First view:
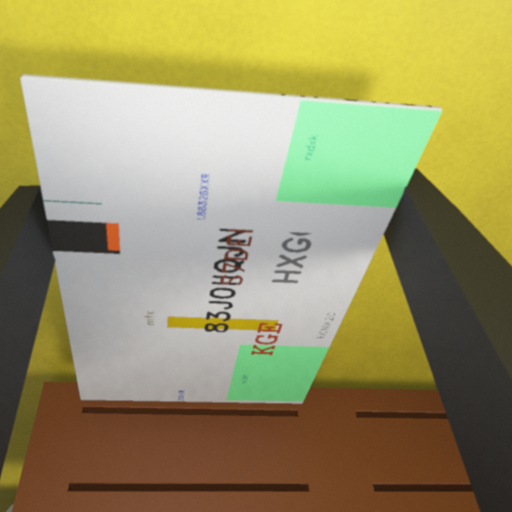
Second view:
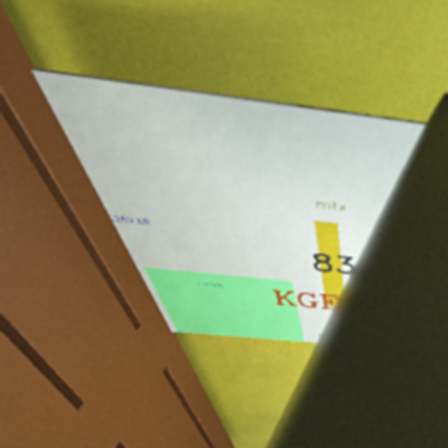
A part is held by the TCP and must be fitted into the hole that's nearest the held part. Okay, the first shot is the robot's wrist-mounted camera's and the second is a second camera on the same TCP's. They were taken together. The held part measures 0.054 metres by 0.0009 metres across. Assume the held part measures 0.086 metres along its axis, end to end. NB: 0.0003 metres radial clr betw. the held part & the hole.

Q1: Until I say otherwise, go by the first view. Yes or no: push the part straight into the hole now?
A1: Yes. It's lined up and straight, so slide it straight in.

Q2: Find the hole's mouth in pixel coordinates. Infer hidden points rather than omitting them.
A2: (192, 411)

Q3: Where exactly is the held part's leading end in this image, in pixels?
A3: (193, 400)

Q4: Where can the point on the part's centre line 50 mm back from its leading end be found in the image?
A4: (213, 270)

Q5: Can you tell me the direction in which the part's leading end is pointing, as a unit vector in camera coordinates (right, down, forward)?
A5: [-0.11, 0.74, 0.66]

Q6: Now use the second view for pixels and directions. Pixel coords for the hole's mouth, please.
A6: (78, 227)

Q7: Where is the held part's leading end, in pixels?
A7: (119, 231)

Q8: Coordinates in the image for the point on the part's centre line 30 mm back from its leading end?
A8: (305, 250)

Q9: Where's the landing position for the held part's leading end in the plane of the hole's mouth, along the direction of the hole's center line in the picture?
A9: (77, 227)

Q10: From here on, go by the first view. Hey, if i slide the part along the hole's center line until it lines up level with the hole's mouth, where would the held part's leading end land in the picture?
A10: (192, 411)
